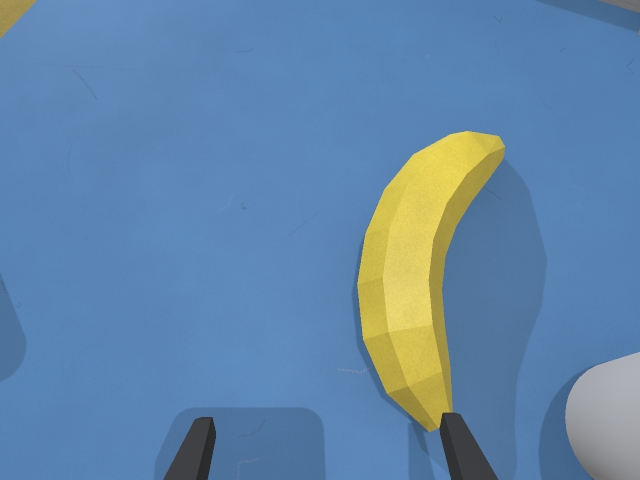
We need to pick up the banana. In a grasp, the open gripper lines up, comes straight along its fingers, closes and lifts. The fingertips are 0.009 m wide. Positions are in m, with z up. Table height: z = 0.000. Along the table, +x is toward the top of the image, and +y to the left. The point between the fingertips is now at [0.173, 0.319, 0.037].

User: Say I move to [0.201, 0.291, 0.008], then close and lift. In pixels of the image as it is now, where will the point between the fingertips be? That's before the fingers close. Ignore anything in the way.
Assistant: [400, 335]

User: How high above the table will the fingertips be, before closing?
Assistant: 0.008 m

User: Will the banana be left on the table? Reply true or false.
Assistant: false

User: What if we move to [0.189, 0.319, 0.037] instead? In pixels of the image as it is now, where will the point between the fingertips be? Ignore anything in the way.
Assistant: [327, 366]

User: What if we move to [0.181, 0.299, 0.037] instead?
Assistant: [393, 394]

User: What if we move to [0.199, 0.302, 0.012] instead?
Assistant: [374, 341]
